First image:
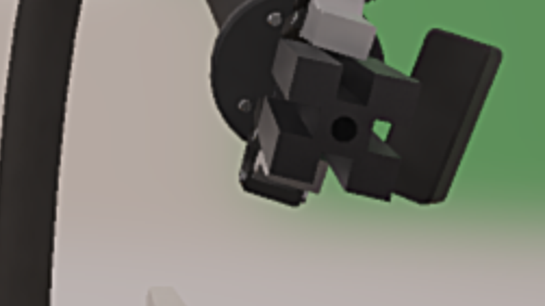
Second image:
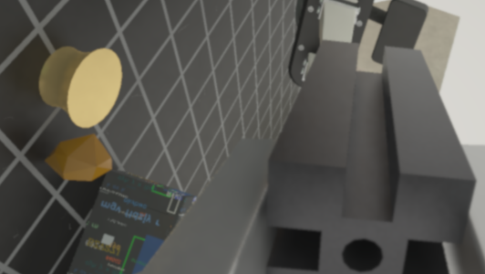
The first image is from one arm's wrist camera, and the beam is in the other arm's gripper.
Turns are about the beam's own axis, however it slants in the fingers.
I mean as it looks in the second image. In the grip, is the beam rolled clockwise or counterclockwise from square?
Clockwise
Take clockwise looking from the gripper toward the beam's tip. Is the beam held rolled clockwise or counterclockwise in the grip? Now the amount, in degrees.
Clockwise, 5 deg
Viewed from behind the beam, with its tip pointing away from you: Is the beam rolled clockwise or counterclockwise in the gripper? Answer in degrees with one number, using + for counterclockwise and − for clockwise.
-5
